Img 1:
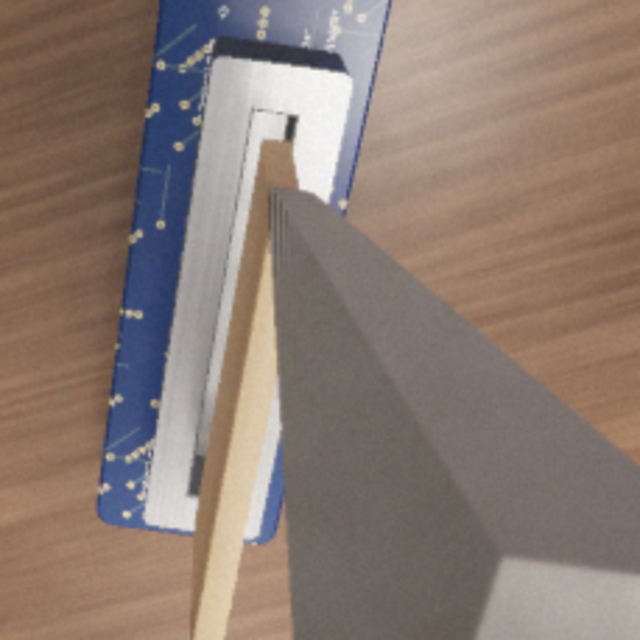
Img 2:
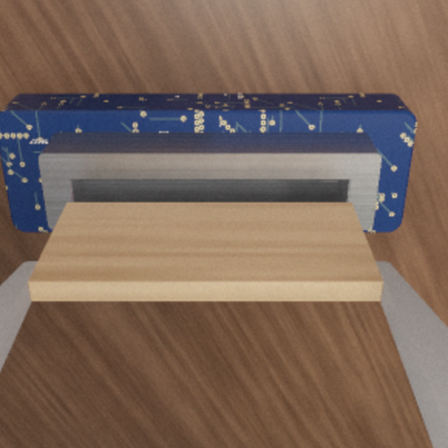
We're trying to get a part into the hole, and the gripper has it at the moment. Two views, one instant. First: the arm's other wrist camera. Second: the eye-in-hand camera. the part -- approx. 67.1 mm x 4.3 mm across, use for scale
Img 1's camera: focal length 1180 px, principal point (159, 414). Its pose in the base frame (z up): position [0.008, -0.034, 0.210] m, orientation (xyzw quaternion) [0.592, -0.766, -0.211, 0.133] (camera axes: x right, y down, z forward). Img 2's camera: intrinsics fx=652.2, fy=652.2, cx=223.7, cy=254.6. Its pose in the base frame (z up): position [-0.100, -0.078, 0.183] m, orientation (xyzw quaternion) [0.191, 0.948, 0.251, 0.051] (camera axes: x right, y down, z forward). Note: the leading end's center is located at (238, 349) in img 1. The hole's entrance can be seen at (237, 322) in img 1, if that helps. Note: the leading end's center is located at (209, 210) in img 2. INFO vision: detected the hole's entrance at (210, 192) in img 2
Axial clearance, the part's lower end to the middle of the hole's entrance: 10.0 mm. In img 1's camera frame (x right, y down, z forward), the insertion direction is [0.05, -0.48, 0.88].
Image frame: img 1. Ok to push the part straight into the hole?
Yes. It's lined up and straight, so slide it straight in.
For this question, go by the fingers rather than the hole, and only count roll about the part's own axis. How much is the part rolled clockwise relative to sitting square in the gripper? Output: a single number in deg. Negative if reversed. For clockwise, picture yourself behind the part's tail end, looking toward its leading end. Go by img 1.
0
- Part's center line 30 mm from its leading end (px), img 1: (241, 445)
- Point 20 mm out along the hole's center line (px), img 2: (208, 229)
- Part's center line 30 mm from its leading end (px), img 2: (206, 276)
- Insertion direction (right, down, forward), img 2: [0.00, -0.50, 0.87]
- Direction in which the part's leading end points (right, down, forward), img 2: [0.00, -0.50, 0.87]
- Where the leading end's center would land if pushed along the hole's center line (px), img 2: (210, 192)
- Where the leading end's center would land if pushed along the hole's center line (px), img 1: (237, 322)
